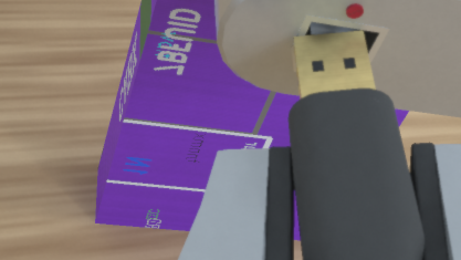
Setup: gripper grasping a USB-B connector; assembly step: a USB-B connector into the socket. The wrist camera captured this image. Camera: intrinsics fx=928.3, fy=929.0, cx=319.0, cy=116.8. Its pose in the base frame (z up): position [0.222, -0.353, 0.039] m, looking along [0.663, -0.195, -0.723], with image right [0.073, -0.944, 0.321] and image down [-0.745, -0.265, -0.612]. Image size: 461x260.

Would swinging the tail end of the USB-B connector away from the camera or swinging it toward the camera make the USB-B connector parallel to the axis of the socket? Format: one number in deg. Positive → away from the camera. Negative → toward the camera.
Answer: 7
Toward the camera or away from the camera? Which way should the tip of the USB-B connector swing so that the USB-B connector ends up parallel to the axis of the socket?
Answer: Toward
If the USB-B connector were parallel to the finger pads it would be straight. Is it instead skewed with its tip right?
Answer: No
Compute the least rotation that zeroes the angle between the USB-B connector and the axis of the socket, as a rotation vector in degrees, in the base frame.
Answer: [1, -7, 3]
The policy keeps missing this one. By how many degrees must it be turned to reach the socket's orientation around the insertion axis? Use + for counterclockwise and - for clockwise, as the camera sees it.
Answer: -20°
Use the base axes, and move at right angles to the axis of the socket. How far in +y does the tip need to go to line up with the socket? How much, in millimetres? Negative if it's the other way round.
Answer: -0.5
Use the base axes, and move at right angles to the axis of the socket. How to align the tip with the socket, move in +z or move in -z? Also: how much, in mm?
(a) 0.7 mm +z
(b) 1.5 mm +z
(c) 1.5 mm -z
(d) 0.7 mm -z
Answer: a
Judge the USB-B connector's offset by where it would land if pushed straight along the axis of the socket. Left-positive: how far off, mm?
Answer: 0.8 mm
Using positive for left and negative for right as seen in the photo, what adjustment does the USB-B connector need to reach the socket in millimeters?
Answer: -0.8 mm
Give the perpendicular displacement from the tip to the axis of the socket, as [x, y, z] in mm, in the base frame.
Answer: [0.1, -0.5, 0.7]
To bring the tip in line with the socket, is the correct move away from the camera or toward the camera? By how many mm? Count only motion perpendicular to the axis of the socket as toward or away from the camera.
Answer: Toward, 0.4 mm
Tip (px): (329,56)
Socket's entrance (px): (334,49)
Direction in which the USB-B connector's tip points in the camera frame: [-0.10, -0.69, 0.71]
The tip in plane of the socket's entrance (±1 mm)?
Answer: Yes
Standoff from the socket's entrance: 0.6 mm
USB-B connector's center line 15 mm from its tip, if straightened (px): (344,159)
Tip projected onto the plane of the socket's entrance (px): (328,52)
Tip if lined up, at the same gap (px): (335,53)
